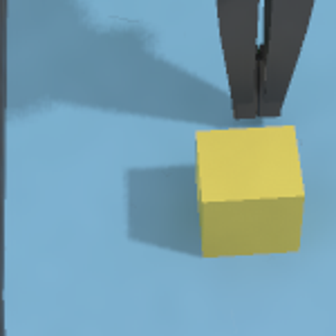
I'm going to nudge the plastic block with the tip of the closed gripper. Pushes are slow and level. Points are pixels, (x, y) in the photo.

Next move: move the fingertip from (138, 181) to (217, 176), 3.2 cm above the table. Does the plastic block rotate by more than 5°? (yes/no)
no
